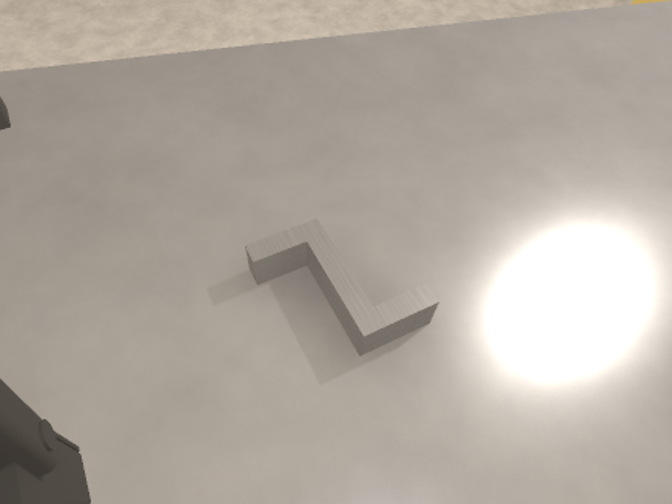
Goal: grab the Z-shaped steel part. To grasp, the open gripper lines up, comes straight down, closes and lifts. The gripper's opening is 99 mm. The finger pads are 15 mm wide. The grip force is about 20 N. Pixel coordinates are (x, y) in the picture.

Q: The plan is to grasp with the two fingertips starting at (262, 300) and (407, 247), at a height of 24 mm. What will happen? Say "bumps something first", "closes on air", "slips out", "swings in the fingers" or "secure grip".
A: secure grip
